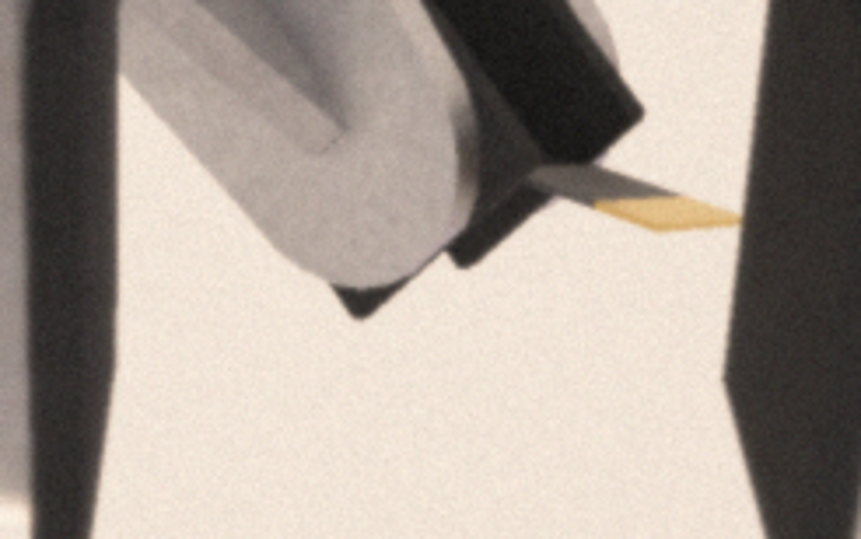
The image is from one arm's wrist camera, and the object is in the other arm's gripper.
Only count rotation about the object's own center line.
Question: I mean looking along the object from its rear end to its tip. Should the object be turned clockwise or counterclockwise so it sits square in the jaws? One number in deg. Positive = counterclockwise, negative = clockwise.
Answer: -14

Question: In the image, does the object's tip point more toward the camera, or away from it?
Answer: Toward

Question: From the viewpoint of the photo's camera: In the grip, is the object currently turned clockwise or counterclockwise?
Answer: Clockwise

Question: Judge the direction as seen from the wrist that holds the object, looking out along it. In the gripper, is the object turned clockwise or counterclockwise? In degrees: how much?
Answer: Counterclockwise, 14°

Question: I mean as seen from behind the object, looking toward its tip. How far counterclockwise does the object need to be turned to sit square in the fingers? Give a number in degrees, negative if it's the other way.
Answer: -14
